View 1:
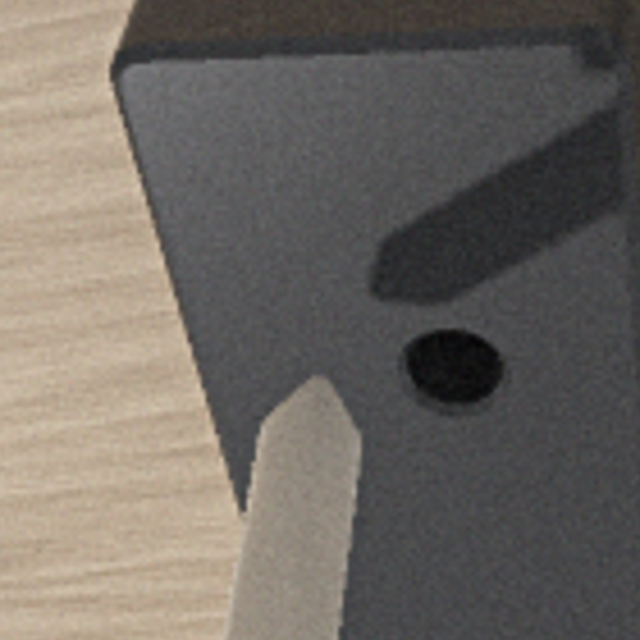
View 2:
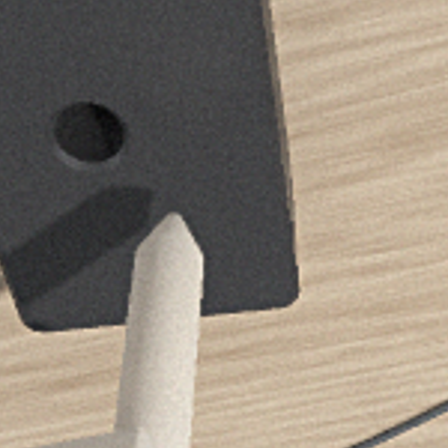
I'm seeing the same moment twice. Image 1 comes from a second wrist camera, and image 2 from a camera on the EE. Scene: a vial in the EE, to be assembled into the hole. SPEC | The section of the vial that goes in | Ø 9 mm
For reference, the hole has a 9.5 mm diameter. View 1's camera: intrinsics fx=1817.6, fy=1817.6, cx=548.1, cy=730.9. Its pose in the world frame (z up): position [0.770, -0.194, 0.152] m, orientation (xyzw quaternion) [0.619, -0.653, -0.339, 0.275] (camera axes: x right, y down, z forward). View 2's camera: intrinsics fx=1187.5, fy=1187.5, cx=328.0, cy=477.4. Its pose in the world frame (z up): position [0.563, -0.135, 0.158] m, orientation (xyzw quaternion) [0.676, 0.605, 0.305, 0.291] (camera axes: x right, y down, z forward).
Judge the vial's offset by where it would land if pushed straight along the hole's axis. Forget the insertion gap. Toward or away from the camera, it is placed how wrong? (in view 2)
Too far away from the camera
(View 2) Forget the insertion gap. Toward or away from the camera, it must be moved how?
Toward the camera
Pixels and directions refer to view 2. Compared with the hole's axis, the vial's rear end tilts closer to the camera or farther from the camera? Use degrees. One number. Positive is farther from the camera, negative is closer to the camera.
4
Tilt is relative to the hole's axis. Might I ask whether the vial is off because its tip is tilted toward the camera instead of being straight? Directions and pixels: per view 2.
Yes
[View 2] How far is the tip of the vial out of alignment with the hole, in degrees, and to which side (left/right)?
2 degrees, right
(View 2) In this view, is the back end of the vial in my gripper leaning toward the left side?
Yes
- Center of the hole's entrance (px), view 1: (454, 374)
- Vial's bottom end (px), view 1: (319, 386)
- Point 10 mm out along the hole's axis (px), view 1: (444, 444)
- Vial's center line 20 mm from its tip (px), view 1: (296, 533)
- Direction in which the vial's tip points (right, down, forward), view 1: [0.01, -0.74, 0.67]
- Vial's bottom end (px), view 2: (173, 219)
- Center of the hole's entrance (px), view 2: (88, 137)
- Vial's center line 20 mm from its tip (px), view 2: (162, 326)
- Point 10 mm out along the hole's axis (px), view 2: (83, 181)
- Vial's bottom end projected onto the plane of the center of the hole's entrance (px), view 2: (175, 175)
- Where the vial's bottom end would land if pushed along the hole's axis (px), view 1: (334, 315)
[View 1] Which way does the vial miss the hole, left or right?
left
